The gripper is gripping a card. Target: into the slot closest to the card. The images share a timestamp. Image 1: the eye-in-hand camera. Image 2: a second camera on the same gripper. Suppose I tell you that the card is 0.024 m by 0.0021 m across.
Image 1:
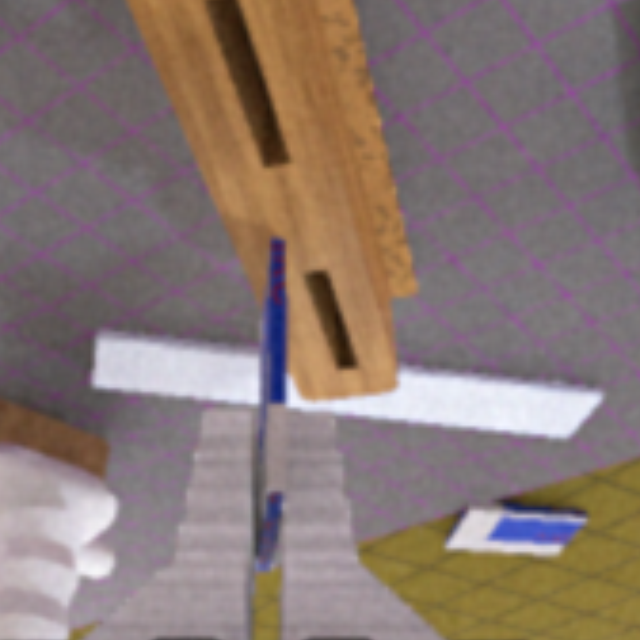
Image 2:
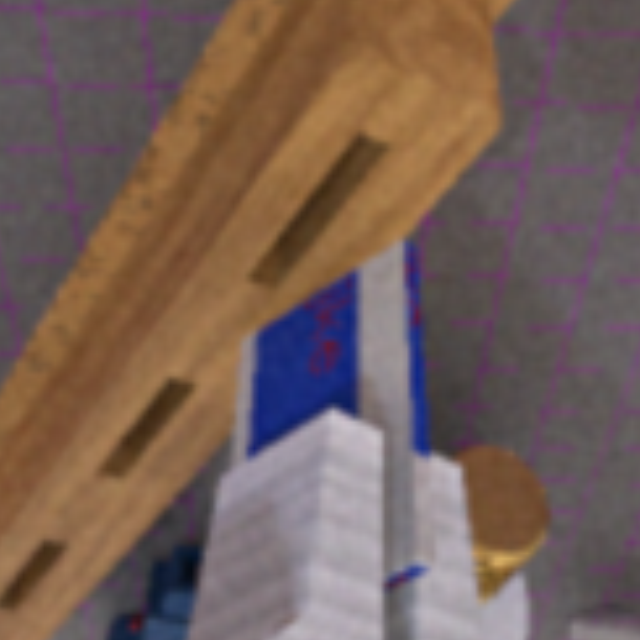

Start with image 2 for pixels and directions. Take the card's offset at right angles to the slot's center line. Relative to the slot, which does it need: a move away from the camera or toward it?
toward
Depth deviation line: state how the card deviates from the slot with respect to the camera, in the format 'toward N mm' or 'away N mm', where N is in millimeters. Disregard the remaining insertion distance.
away 12.2 mm
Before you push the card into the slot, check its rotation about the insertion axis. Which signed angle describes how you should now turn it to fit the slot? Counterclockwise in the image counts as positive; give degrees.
+18°
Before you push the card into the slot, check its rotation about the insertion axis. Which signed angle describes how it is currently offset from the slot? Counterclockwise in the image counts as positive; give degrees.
-18°
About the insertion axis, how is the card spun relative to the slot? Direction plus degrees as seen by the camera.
CW 18°
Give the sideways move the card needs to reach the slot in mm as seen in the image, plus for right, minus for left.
-1.5 mm
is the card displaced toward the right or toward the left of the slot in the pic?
toward the right
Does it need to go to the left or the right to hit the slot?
left
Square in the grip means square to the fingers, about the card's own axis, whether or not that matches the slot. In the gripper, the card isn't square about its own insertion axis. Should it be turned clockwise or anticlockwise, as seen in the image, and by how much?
anticlockwise, 5°
